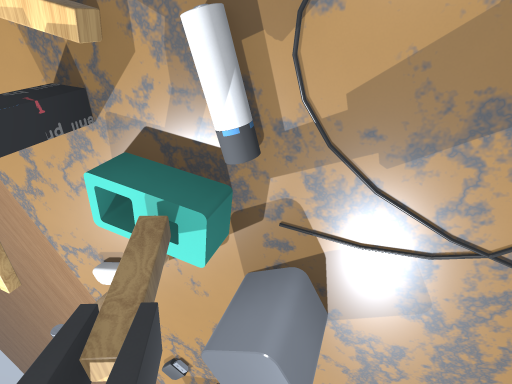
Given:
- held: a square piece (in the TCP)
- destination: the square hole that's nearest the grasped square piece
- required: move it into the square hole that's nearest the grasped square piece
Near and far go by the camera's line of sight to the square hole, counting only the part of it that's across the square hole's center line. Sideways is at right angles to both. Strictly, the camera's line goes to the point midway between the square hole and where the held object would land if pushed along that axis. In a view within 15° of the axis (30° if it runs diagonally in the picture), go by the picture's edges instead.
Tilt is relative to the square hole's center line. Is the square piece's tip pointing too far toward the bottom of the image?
No
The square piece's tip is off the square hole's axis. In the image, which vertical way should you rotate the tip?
Down
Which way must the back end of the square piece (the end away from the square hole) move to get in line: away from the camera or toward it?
Away from the camera
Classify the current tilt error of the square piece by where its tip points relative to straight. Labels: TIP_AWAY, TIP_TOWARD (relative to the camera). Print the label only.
TIP_AWAY
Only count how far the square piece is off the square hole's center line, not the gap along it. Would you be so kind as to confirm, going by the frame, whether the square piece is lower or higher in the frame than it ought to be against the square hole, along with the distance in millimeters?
Higher, 5.5 mm
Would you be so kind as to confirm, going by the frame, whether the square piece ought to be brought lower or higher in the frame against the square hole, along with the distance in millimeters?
Lower, 5.5 mm
